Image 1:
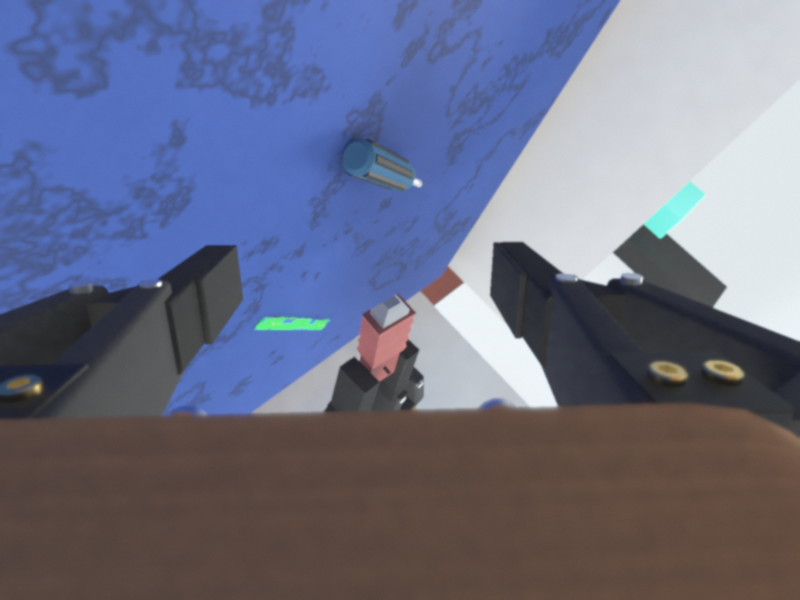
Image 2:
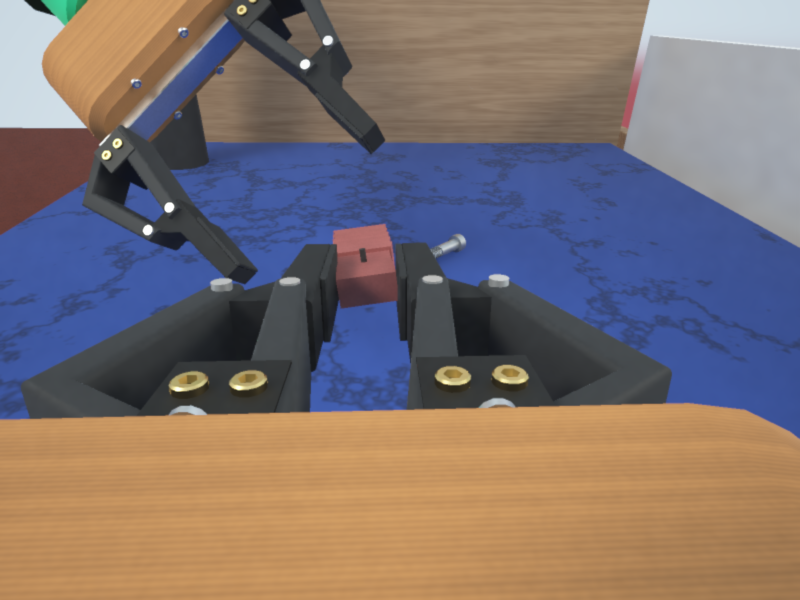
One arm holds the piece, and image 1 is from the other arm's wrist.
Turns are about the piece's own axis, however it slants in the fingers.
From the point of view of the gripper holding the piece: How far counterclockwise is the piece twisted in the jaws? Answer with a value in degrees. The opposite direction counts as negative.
+6.3

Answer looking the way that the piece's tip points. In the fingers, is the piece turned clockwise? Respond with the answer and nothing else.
No
